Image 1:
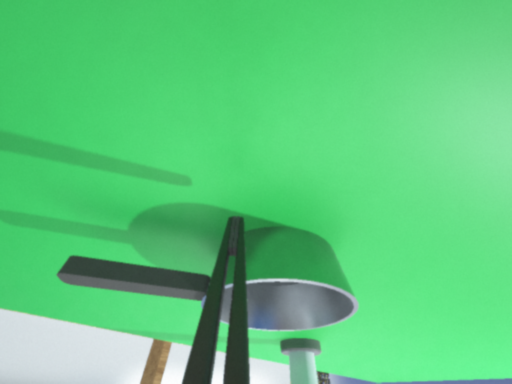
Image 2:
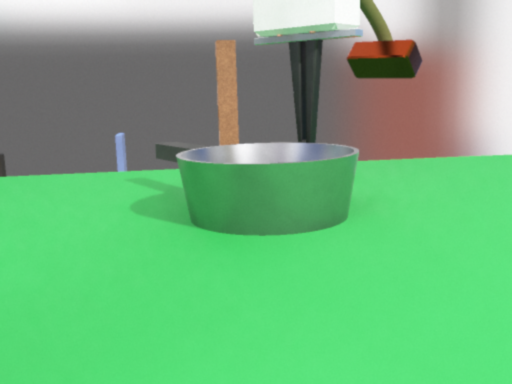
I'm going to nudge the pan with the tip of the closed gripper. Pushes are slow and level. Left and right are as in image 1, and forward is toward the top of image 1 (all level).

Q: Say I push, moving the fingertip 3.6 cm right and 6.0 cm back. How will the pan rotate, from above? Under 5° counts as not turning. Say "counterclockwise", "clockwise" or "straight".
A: clockwise
